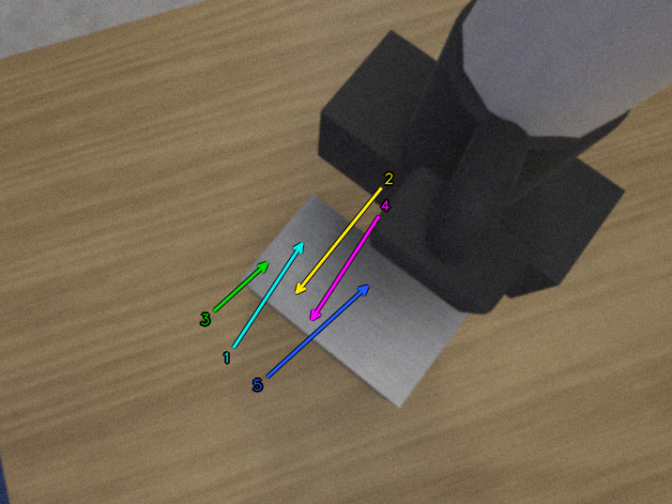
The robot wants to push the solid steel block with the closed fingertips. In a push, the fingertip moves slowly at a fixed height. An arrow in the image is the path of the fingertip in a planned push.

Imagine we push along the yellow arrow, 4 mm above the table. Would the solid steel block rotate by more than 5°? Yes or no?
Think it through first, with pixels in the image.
The push goes from (380, 188) to (297, 292).
In the image, it goes mostly down.
The center of mass is at (349, 301). Projected to the push's height, it's at (346, 305).
The push's line passes left of the center of mass.
Pushing down, left of the center of mass, turns it counterclockwise.
Answer: Yes
